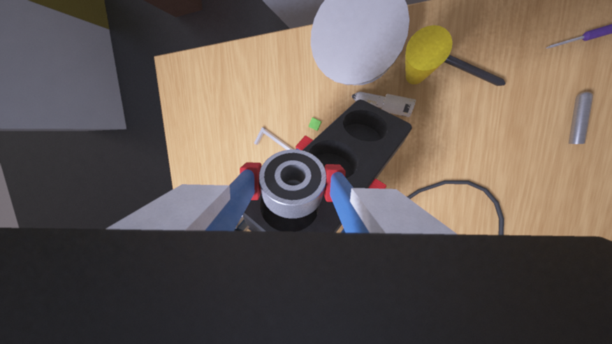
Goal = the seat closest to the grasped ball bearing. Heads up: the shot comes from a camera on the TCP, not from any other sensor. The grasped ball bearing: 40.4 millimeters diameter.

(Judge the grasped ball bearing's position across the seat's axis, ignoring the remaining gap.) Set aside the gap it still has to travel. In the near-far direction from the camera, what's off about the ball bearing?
It's too far from the camera.
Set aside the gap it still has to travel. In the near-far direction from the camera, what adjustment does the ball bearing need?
Move it nearer the camera.
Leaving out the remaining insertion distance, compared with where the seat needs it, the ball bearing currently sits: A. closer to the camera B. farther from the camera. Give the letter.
B
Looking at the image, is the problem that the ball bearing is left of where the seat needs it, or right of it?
It's right of it.
